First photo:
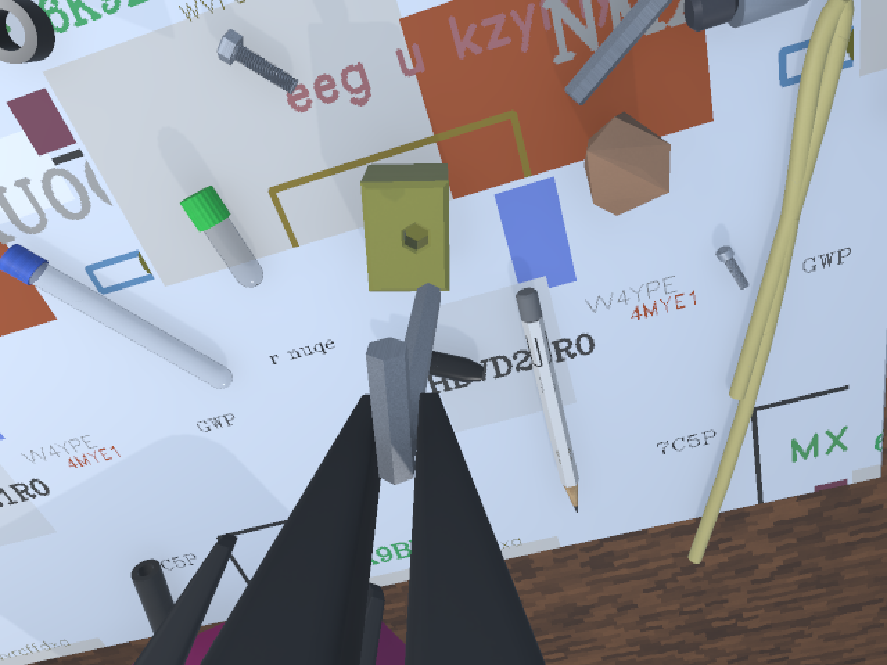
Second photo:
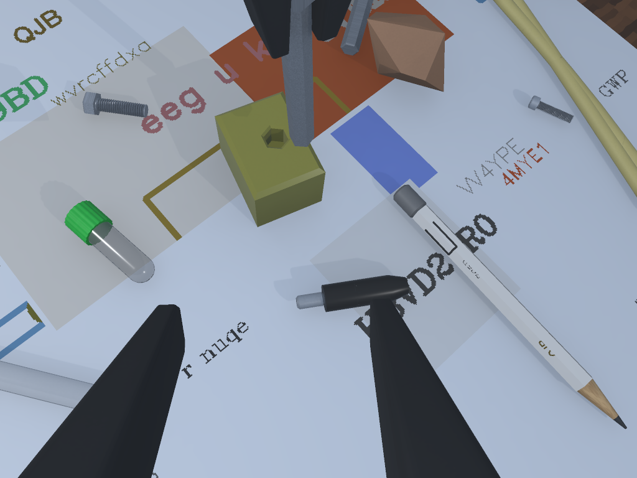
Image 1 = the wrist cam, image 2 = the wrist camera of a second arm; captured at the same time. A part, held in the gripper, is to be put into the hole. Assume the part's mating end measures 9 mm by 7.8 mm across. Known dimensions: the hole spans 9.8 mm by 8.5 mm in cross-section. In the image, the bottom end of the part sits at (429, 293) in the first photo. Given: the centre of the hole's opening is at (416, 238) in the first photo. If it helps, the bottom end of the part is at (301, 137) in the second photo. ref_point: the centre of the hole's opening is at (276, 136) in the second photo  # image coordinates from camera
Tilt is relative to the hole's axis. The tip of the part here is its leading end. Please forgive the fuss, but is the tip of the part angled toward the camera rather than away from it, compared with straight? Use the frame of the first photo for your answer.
Yes

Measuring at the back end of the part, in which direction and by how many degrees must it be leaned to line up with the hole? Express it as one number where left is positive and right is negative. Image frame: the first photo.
-4°

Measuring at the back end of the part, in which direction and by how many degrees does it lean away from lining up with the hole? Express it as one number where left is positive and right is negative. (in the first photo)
+4°

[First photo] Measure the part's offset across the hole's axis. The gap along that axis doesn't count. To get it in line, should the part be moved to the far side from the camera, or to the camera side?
To the camera side, 13 mm.

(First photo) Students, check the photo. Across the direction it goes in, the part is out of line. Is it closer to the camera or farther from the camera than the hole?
Farther

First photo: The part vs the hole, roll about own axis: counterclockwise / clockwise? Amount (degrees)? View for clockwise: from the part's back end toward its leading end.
counterclockwise, 1 degree

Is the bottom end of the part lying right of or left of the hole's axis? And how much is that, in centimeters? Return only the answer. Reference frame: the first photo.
right, 0.6 cm

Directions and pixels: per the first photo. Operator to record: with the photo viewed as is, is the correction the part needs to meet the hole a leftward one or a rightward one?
Leftward
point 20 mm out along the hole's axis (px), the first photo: (414, 258)
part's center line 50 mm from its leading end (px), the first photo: (412, 377)
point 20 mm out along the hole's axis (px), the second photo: (275, 108)
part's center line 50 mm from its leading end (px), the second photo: (297, 58)
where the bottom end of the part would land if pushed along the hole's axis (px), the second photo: (300, 160)
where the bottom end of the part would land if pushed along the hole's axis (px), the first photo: (429, 273)

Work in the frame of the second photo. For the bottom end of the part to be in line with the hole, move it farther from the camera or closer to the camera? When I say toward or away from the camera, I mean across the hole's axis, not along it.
farther
